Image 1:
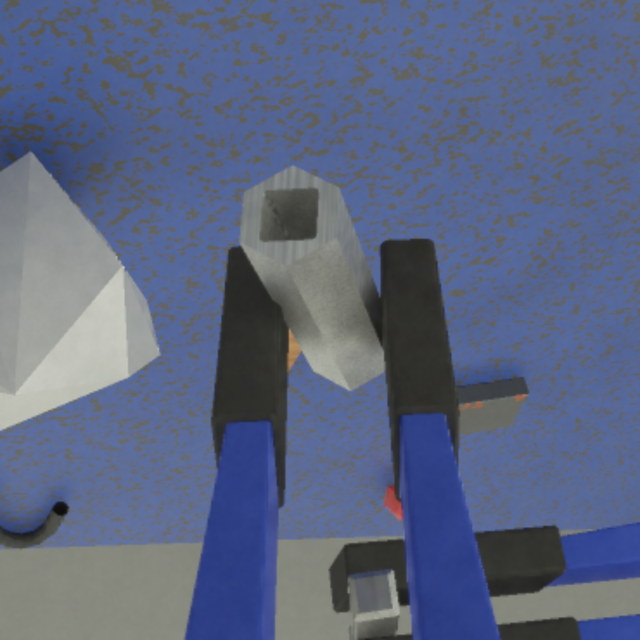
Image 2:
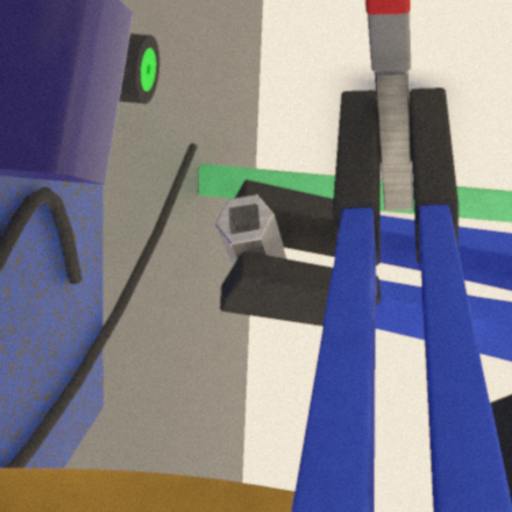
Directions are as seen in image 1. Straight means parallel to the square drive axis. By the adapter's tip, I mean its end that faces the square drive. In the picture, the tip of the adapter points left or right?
right
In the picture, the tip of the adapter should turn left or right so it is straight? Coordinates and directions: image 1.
left
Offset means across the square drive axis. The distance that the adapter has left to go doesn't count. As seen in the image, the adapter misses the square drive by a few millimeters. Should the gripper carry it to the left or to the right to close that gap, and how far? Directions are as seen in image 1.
To the right, 2 mm
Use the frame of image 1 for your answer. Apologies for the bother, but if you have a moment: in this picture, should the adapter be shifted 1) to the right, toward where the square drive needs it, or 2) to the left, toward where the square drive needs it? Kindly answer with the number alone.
1
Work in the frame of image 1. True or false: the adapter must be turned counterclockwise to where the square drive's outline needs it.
True
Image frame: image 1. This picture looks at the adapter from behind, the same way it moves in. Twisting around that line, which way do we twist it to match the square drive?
Counterclockwise.
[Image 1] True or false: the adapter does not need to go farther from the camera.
True
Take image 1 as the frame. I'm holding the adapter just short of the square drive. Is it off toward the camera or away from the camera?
It's off away from the camera.
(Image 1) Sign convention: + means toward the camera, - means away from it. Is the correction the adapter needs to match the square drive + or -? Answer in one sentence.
The correction is +.
